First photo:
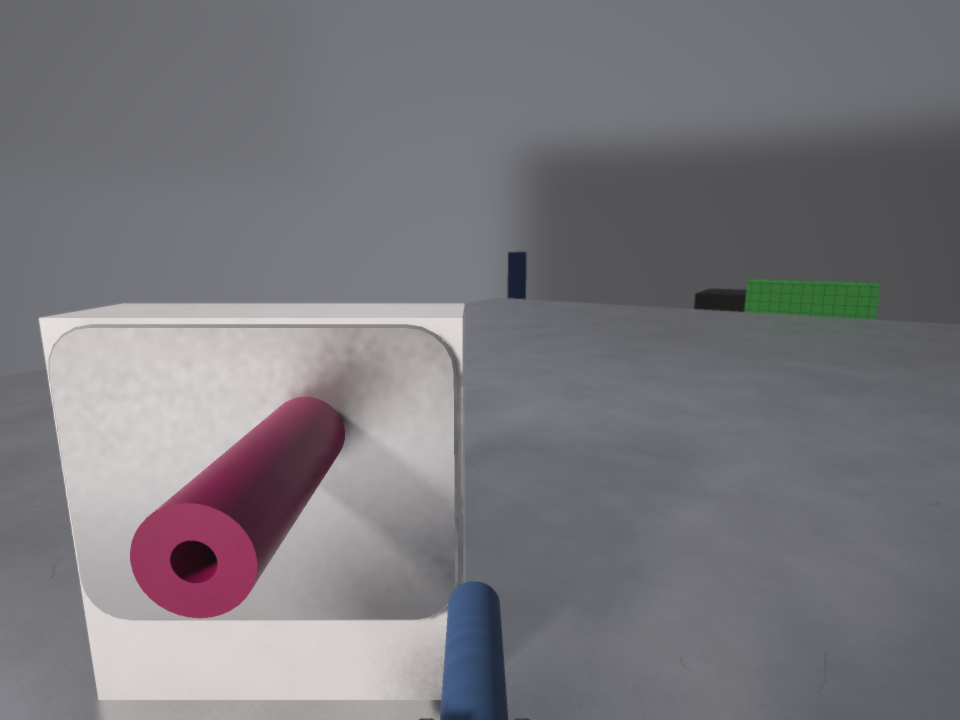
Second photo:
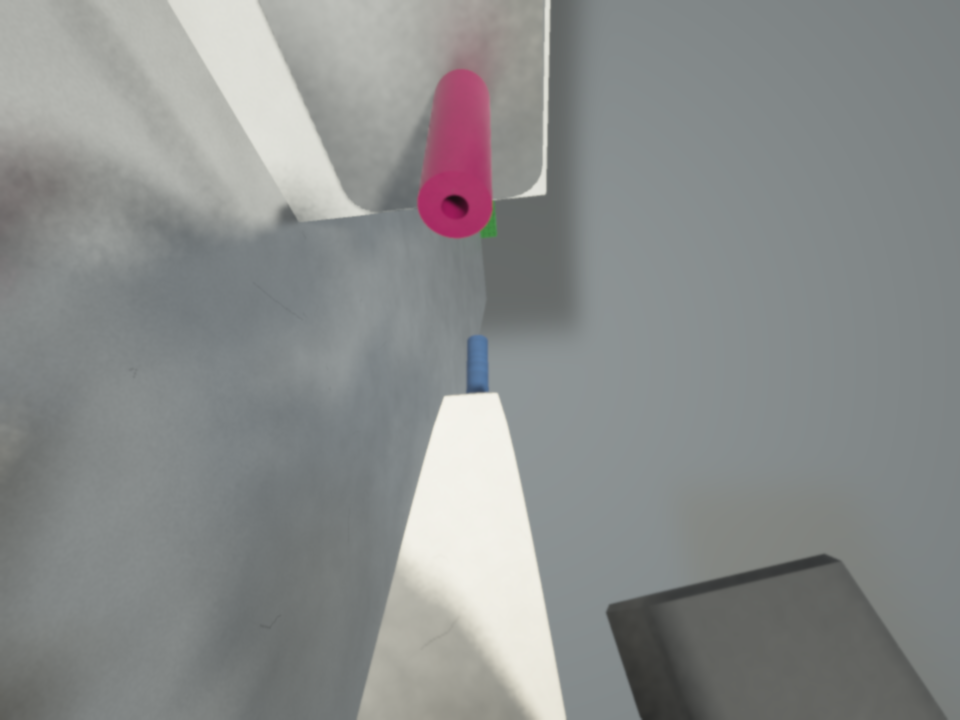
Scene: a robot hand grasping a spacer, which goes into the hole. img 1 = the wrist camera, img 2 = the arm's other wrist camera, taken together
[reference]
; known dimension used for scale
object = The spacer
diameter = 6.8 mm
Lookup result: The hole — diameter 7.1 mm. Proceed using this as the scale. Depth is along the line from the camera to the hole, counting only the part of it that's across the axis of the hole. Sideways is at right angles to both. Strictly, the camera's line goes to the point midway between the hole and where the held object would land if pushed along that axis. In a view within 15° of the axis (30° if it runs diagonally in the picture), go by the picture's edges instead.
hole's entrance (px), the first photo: [193, 562]
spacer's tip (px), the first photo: [474, 604]
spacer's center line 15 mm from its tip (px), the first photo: [474, 693]
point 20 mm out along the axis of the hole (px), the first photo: [109, 658]
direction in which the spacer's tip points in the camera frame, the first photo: [0.00, -0.19, 0.98]
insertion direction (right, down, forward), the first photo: [0.00, -0.20, 0.98]
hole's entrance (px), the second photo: [455, 207]
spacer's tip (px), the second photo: [477, 341]
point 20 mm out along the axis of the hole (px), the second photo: [451, 261]
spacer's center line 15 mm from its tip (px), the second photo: [477, 380]
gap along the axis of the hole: 10.9 mm
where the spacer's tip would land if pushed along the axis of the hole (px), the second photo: [477, 315]
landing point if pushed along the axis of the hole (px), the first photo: [474, 559]

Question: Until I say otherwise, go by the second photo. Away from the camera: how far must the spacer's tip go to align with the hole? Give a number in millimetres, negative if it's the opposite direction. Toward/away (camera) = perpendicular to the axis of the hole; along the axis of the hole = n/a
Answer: -41.3

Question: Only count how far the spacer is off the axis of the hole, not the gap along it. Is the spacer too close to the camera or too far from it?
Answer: Too far
